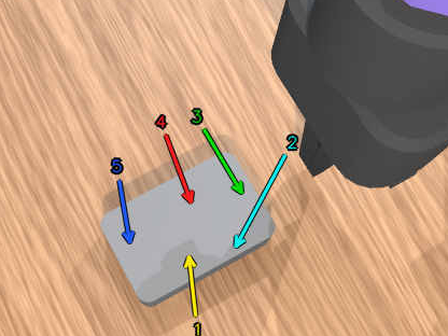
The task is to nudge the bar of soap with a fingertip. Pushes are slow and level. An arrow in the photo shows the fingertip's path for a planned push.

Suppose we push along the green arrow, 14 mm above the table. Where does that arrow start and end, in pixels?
From (204, 130) to (241, 192)

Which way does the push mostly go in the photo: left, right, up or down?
down

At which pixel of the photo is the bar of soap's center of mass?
(187, 229)

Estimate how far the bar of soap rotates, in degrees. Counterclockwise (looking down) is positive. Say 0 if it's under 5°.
-27
